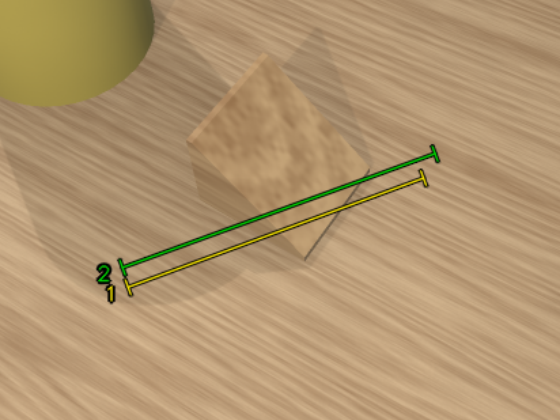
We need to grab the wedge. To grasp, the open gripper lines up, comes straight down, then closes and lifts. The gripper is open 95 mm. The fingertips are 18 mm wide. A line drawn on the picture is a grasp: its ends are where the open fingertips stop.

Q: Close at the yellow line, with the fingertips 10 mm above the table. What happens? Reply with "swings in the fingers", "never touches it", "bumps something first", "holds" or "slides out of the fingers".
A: slides out of the fingers
